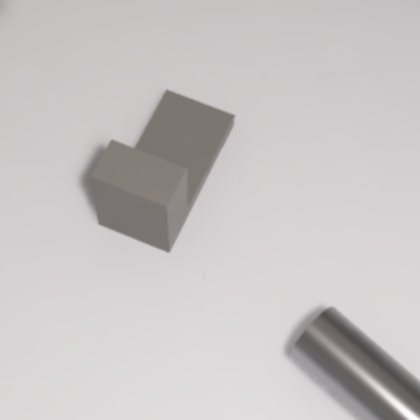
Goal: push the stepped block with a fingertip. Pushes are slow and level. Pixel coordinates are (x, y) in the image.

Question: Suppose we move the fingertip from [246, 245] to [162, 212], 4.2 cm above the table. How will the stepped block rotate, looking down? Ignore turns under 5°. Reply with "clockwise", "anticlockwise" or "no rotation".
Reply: clockwise
